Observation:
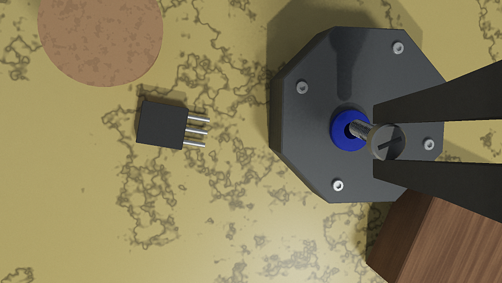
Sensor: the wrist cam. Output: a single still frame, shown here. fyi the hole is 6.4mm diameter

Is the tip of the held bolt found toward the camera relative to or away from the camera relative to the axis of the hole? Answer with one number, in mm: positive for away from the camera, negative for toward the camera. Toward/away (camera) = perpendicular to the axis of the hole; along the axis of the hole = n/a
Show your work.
Tip at (356,127), hole at (352,130)
Gap along the axis ≈ 8.2 mm
Pushed straight in, it lands at (347,125)
Its miss has a component of 5.9 px toward the camera
Scale that way ≈ 2.52 px/mm
Offset = 5.9 / 2.52 = 2.3 mm
So: -2.3

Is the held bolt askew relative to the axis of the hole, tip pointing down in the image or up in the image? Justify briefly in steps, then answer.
Tip at (356,127)
20 mm back along its center line: (383,140)
If it were straight, that would be at (384,131)
The difference has a component of 8.2 px down in the image
At about 3.28 px/mm, that's 8.2 / 3.28 = 2.5 mm
Its back end leans asin(2.5 / 20) = 7° that way, so its tip points up in the image
So: Up

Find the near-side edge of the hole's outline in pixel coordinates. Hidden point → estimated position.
(344,129)

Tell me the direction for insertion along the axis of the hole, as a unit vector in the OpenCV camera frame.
[-0.18, -0.11, 0.98]

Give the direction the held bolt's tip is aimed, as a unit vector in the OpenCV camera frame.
[-0.18, -0.23, 0.96]

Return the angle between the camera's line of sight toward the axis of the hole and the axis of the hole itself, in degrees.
24°

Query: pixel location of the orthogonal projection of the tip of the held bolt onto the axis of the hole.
(361,132)
